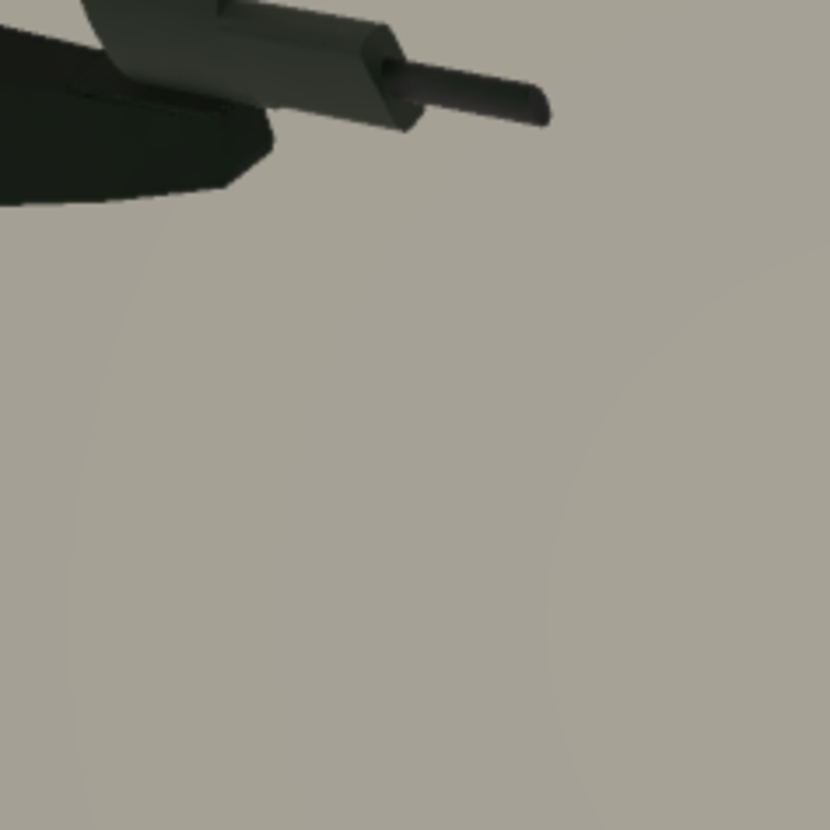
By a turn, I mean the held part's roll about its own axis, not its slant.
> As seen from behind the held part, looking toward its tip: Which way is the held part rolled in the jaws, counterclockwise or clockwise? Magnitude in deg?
10 degrees clockwise
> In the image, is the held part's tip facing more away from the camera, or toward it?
Toward
